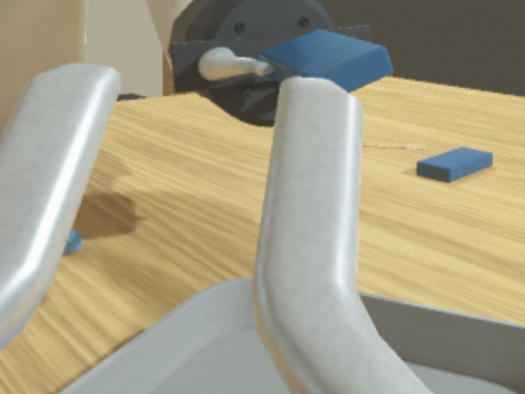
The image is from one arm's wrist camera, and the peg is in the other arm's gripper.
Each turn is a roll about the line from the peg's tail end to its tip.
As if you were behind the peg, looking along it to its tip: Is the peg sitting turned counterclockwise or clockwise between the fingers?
Clockwise

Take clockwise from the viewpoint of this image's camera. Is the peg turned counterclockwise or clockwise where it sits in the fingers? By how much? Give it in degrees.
Counterclockwise, 16.0 degrees
